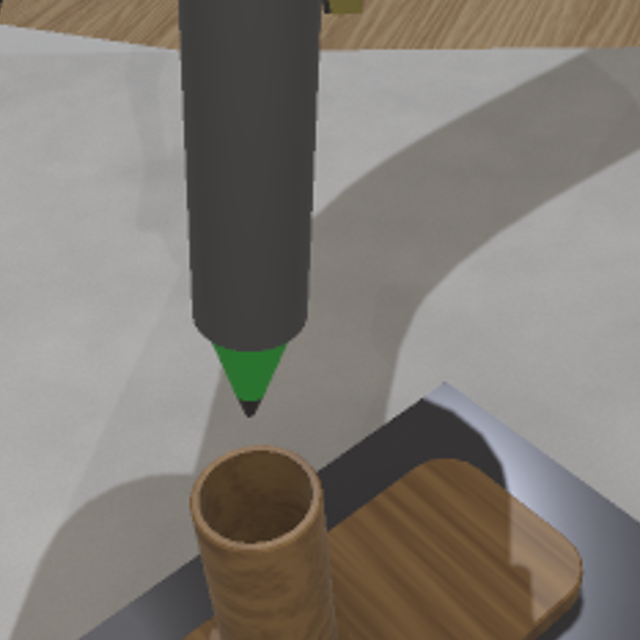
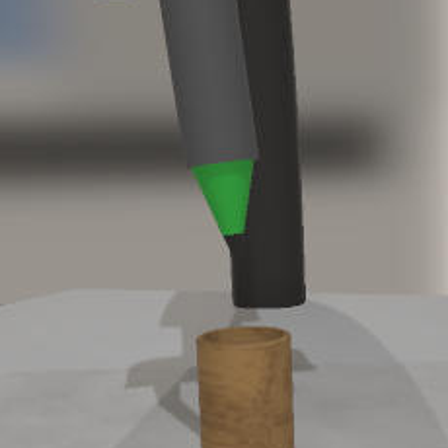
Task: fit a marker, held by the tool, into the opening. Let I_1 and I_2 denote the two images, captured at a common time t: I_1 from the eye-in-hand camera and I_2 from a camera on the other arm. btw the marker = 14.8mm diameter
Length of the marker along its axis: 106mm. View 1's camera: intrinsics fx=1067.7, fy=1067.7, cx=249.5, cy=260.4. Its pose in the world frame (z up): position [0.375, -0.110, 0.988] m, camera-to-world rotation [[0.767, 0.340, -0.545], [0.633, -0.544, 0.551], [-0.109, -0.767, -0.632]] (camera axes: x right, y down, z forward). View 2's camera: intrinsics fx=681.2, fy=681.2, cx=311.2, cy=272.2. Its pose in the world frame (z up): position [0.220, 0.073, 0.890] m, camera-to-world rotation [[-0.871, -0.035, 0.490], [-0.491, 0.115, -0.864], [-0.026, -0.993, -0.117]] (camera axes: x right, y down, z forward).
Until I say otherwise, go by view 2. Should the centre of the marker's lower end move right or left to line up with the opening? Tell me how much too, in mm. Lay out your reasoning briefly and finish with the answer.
Leading end at (236, 256), opening at (243, 335)
Gap along the axis ≈ 16.7 mm
Pushed straight in, it lands at (239, 336)
Its miss has a component of 4.4 px left
Scale that way ≈ 4.83 px/mm
Offset = 4.4 / 4.83 = 0.9 mm
Answer: 0.9 mm right
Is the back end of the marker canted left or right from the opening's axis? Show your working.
Leading end at (236, 256)
30 mm back along its center line: (214, 107)
If it were straight, that would be at (230, 106)
The difference has a component of 16.5 px left
At about 5.07 px/mm, that's 16.5 / 5.07 = 3.3 mm
Its back end leans asin(3.3 / 30) = 6° that way, so its leading end points right
Answer: Left
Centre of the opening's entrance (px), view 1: (255, 495)
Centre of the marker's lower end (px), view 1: (249, 413)
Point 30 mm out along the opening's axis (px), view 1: (231, 350)
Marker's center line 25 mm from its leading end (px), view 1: (249, 275)
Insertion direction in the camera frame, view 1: [0.11, 0.77, 0.63]
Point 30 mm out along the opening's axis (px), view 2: (238, 190)
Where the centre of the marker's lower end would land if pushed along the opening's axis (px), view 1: (262, 488)
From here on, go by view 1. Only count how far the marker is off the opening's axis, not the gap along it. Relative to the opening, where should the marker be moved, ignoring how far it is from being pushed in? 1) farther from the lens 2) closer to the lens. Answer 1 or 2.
2
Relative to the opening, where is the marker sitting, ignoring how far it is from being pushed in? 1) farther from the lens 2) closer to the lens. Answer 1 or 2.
1
